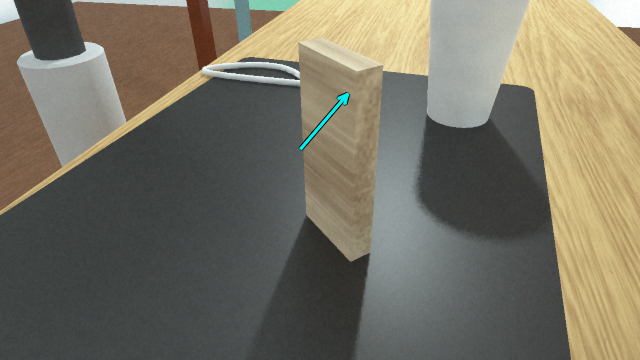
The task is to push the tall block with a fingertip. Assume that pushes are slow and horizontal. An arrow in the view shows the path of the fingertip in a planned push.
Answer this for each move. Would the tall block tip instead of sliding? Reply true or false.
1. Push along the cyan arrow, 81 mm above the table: true
